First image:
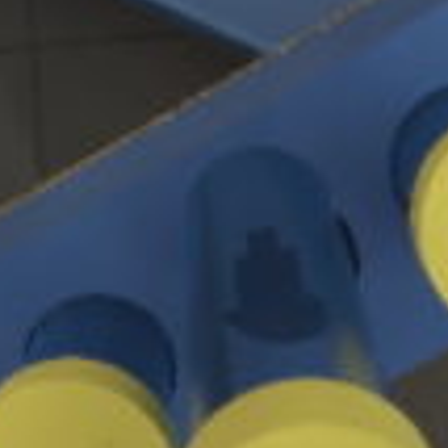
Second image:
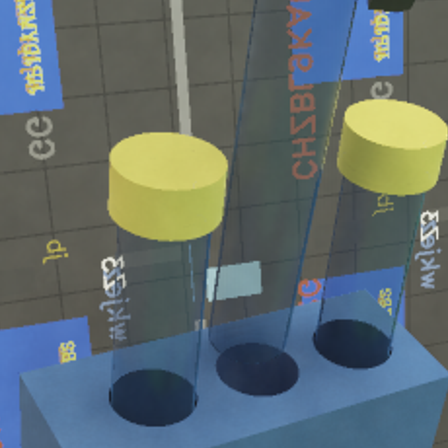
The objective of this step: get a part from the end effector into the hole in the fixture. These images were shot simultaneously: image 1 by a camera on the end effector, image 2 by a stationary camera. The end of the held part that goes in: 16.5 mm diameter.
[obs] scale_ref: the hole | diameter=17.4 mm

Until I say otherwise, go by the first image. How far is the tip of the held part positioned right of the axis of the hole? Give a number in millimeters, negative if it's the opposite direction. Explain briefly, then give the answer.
Leading end at (258, 219), hole at (282, 267)
Gap along the axis ≈ 3.1 mm
Pushed straight in, it lands at (258, 215)
Its miss has a component of 23.0 px left
Scale that way ≈ 9.04 px/mm
Offset = 23.0 / 9.04 = 2.5 mm
Answer: -2.5
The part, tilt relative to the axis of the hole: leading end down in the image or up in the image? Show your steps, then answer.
Leading end at (258, 219)
50 mm back along its center line: (282, 360)
If it were straight, that would be at (267, 295)
The difference has a component of 65.0 px down in the image
At about 11.34 px/mm, that's 65.0 / 11.34 = 5.7 mm
Its tail end leans asin(5.7 / 50) = 7° that way, so its leading end points up in the image
Answer: Up
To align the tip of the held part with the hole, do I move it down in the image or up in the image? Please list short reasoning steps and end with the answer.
Leading end at (258, 219), hole at (282, 267)
Gap along the axis ≈ 3.1 mm
Pushed straight in, it lands at (258, 215)
Its miss has a component of 52.3 px up in the image
Scale that way ≈ 9.04 px/mm
Offset = 52.3 / 9.04 = 5.8 mm
Answer: Down
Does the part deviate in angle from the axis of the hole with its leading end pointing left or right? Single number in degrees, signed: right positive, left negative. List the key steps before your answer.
Leading end at (258, 219)
50 mm back along its center line: (282, 360)
If it were straight, that would be at (267, 295)
The difference has a component of 14.2 px right
At about 11.47 px/mm, that's 14.2 / 11.47 = 1.2 mm
Its tail end leans asin(1.2 / 50) = 1° that way, so its leading end points left
Answer: -1
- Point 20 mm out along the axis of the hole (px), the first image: (286, 297)
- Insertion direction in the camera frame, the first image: [-0.05, -0.28, 0.96]
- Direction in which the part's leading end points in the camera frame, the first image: [-0.08, -0.39, 0.92]
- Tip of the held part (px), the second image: (247, 338)
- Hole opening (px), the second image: (257, 369)
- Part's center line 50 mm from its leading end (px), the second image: (281, 139)
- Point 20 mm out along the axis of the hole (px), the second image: (268, 290)
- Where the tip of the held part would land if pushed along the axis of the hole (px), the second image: (245, 350)
